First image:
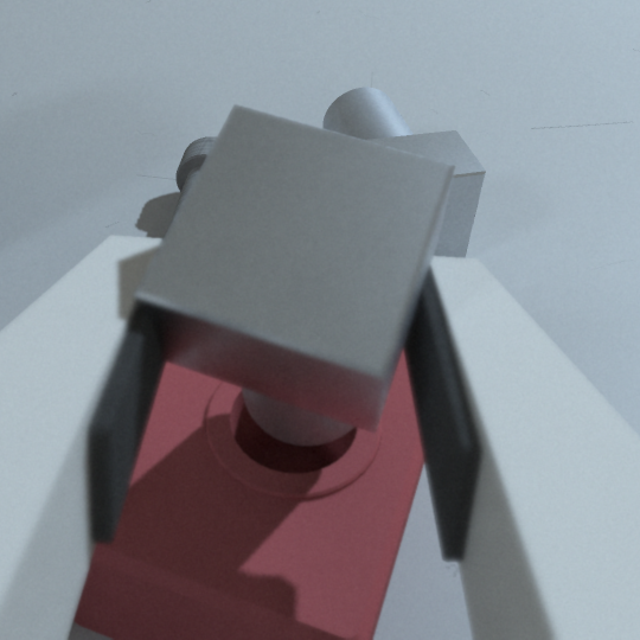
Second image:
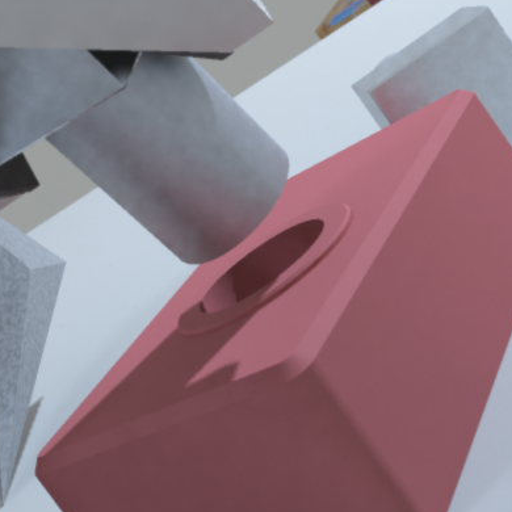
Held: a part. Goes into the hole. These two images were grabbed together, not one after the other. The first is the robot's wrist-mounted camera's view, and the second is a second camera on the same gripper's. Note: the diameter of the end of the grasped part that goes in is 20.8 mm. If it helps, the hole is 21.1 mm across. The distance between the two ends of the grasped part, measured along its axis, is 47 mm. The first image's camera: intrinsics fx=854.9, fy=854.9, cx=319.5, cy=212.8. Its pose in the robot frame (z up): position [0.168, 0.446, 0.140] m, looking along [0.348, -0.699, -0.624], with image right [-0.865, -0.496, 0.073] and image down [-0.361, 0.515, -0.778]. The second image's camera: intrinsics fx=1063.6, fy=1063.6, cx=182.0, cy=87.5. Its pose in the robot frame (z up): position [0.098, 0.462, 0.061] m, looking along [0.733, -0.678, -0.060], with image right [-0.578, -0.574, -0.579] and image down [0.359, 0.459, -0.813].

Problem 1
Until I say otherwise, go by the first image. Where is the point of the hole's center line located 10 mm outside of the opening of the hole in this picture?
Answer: (297, 378)

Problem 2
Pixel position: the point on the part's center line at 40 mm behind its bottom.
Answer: (303, 255)

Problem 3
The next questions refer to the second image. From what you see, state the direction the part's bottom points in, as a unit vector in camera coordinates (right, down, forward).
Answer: [0.67, 0.66, 0.34]

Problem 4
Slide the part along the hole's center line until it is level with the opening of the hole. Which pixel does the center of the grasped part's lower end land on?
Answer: (270, 259)

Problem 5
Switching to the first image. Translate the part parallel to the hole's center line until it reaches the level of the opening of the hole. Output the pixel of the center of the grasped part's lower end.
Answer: (303, 418)

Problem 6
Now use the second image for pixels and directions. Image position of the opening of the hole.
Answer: (261, 264)

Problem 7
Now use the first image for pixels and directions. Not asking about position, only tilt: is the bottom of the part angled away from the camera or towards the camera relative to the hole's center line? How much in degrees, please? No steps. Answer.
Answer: Away, 19°

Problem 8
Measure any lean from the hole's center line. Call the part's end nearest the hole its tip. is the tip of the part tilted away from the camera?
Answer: yes

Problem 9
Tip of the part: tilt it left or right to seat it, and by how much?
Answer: Left by 3°

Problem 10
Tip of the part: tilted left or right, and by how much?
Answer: Right by 3°

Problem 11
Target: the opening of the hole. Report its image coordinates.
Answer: (294, 418)

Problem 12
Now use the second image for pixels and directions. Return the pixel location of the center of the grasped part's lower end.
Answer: (230, 203)

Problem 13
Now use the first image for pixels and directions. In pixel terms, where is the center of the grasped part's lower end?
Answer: (307, 380)

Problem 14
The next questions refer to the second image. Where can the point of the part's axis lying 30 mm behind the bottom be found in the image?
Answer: (77, 57)

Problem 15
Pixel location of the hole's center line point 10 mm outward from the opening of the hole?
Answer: (219, 206)

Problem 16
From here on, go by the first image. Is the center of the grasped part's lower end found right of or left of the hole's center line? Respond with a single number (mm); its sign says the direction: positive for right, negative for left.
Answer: 1.6

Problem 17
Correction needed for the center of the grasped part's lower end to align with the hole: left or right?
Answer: Left

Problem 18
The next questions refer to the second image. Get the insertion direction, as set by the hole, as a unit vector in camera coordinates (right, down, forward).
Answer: [0.58, 0.81, 0.06]
